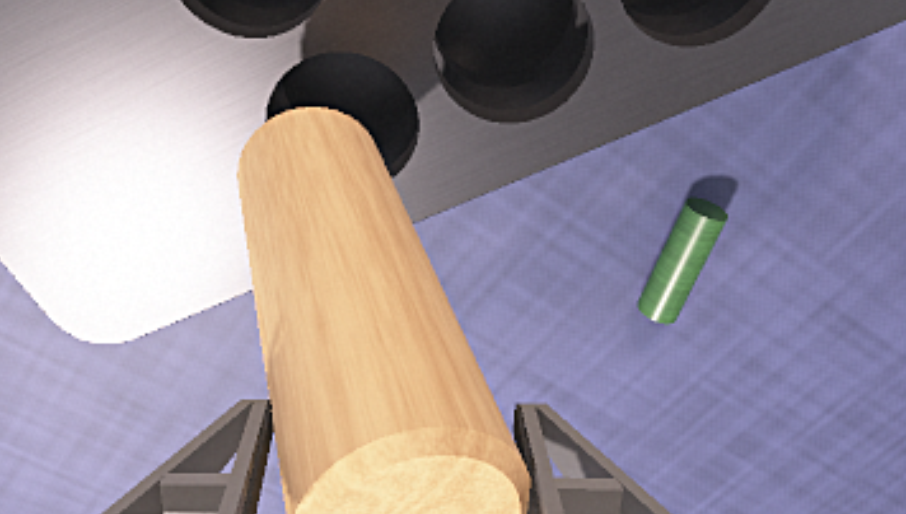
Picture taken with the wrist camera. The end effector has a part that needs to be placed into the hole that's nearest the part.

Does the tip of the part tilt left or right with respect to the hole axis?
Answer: Left
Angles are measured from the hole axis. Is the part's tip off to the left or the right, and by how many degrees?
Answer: The left, 13°
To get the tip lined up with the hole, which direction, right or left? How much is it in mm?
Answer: Right, 5 mm
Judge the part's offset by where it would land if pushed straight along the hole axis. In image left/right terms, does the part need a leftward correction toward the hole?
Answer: No
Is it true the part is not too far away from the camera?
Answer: No
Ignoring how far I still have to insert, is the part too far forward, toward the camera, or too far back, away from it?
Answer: It's too far back.
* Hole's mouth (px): (342, 125)
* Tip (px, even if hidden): (308, 169)
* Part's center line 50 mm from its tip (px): (356, 327)
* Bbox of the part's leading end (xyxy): [247, 113, 367, 221]
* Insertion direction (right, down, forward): [-0.01, -0.52, 0.86]
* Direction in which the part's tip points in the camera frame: [-0.24, -0.51, 0.83]
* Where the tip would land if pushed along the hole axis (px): (317, 127)
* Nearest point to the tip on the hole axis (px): (336, 167)
